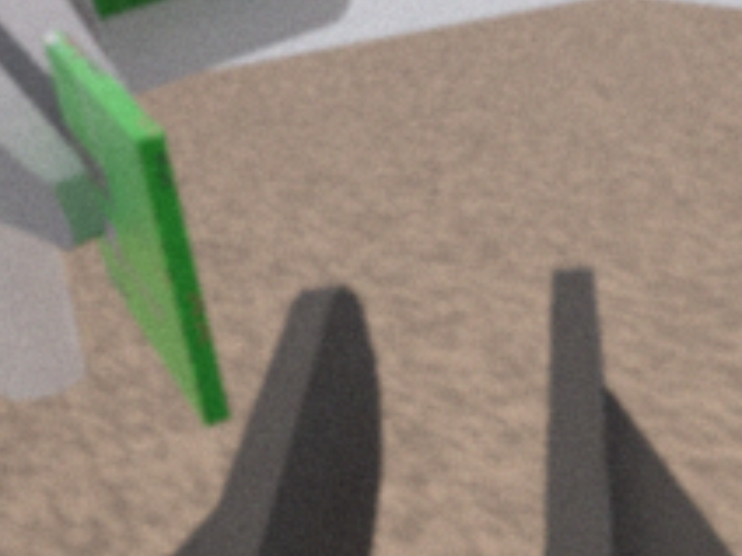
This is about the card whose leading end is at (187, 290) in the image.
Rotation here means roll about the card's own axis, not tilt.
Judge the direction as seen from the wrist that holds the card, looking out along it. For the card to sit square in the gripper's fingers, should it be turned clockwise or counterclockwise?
clockwise

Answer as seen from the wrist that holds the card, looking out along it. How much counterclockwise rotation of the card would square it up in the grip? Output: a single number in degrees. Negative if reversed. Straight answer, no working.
-5.8

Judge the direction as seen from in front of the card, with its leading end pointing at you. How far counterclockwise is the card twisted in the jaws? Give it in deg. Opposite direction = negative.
-5.8
